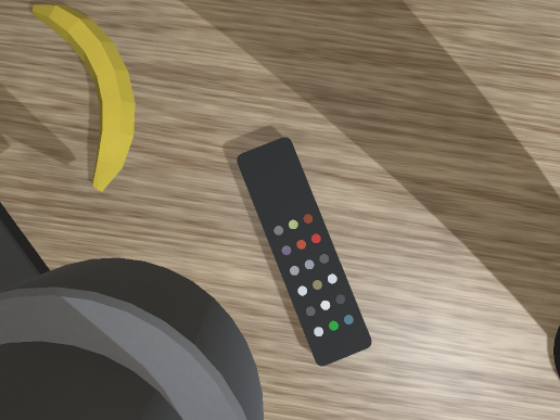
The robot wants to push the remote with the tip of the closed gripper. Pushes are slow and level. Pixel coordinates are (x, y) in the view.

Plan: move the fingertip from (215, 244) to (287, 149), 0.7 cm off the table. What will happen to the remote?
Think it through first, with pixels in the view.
In the view, it goes mostly up.
The center of mass is at (301, 247).
The push's line passes left of the center of mass.
Pushing up, left of the center of mass, turns it clockwise.
Answer: It slides, and turns clockwise by about 25° (seen from above).
